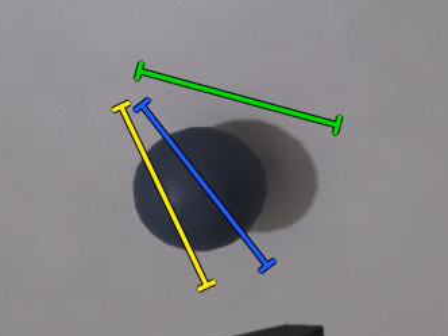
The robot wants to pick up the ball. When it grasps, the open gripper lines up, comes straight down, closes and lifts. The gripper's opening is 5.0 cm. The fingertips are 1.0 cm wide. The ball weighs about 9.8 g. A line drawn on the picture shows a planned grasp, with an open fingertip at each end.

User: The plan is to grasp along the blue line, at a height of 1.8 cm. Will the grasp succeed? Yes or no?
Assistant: Yes
